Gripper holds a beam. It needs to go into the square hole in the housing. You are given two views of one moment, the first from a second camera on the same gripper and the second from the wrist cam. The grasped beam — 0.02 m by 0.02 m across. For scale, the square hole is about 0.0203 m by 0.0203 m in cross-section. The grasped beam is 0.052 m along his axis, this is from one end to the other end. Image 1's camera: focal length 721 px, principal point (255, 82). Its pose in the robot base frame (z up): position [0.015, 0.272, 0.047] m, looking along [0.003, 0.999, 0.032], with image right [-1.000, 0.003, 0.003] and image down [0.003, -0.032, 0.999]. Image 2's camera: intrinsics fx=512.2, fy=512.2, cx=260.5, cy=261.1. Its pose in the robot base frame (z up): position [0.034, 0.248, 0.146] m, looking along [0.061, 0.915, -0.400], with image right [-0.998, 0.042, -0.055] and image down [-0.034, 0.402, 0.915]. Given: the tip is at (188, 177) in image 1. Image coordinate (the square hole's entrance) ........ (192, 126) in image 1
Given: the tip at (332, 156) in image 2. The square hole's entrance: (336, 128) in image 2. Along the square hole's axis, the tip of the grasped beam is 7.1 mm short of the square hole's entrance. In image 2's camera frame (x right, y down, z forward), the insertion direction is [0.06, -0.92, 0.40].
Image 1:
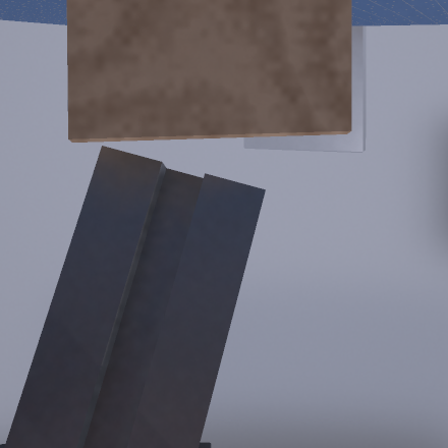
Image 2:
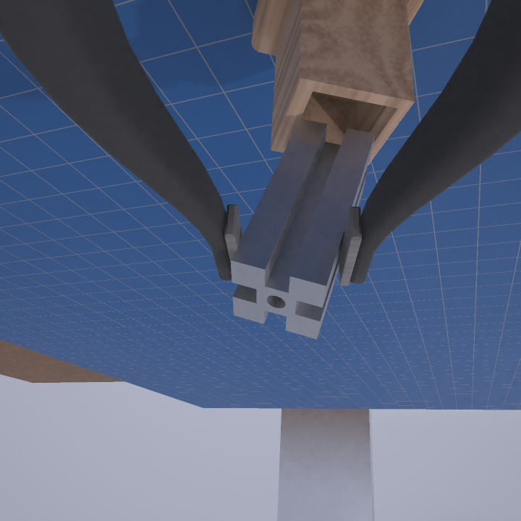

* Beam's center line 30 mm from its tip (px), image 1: (119, 418)
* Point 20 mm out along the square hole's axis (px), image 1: (193, 282)
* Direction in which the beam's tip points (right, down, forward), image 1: [0.26, -0.93, 0.25]
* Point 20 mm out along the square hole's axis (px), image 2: (337, 191)
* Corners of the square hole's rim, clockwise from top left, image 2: (312, 97), (387, 112), (357, 156), (291, 144)
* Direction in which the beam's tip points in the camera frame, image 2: [0.32, -0.73, 0.61]
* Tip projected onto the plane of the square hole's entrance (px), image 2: (332, 135)
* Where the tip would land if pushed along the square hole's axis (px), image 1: (188, 123)

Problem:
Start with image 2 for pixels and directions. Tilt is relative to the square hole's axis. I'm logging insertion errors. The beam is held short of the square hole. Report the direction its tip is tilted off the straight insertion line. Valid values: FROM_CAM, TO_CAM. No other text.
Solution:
FROM_CAM

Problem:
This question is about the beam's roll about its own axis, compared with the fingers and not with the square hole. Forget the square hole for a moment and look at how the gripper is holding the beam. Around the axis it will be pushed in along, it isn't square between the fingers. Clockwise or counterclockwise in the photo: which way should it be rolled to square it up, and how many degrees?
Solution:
counterclockwise, 2.4 degrees

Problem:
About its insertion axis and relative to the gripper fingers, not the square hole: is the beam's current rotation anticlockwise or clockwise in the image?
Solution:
clockwise

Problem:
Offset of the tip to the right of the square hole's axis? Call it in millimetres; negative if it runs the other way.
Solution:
-1

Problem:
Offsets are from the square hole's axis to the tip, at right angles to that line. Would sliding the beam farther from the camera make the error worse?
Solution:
Yes

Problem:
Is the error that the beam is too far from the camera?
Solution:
Yes

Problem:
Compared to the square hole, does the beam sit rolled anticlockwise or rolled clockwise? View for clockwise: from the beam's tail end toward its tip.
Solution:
Anticlockwise

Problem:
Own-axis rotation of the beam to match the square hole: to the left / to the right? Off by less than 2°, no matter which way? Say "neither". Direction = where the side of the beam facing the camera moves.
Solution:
Right

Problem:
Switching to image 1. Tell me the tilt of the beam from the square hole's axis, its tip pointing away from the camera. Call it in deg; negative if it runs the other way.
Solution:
15.2

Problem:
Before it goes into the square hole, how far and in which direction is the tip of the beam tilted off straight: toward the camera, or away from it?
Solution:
15.2° away from the camera

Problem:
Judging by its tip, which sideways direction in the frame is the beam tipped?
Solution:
Right

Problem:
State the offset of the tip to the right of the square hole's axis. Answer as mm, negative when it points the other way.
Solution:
-1

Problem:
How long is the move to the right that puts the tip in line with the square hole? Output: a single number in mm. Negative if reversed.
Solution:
1
